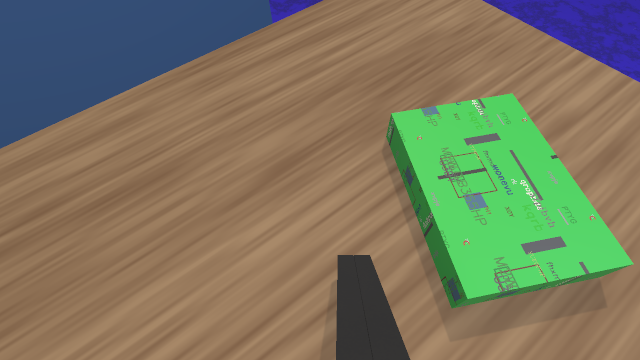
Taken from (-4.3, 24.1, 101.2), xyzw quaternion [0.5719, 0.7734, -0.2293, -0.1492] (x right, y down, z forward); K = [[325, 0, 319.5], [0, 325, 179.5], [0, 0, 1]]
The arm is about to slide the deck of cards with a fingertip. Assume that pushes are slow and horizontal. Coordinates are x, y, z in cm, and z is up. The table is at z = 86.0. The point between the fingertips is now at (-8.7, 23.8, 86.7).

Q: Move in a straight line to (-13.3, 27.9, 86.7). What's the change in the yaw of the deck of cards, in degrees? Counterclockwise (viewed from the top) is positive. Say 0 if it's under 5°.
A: 0
